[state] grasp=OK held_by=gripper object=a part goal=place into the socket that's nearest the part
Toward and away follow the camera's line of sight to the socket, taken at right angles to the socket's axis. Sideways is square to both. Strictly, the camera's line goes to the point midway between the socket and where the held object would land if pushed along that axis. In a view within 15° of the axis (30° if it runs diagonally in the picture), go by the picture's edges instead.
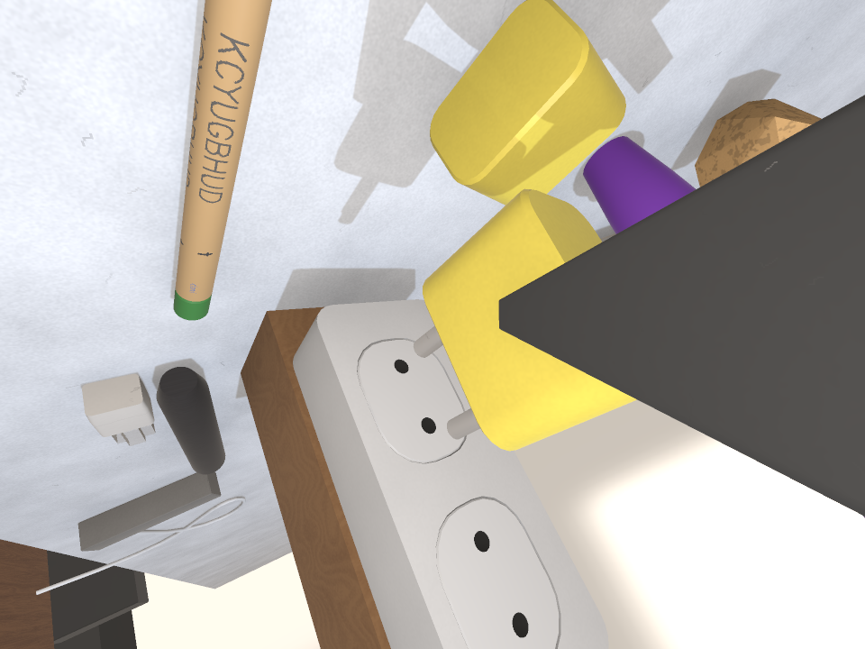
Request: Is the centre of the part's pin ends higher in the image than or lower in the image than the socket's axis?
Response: lower

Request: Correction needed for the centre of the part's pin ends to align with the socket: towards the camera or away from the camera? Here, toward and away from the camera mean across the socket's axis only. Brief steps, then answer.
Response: Tip at [436, 388], socket at [414, 395]
Gap along the axis ≈ 24.7 mm
Pushed straight in, it lands at [386, 432]
Its miss has a component of 45.4 px towards the camera
Scale that way ≈ 2.97 px/mm
Offset = 45.4 / 2.97 = 15.3 mm
Answer: away

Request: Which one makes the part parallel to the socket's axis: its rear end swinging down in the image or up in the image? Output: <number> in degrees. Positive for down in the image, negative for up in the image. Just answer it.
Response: -6

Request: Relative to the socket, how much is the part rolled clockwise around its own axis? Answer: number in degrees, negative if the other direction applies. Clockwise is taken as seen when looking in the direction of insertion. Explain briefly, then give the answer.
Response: Across its tip, its midline runs from [416, 341] to [457, 439]
Matched to the socket, that would run from [416, 341] to [457, 439]
So it's rolled about 0°
Answer: 0

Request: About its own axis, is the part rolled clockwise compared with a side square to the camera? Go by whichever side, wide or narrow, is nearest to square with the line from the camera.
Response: yes

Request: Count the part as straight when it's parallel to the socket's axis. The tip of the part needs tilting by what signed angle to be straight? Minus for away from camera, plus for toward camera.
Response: -4°

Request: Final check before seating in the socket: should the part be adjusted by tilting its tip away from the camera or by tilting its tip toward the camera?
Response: It should be adjusted by tilting its tip 4° away from the camera.
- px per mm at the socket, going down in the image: 3.5
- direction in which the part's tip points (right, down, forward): [-0.61, 0.50, 0.61]
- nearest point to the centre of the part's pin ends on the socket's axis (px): [462, 350]
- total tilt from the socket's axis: 7 deg
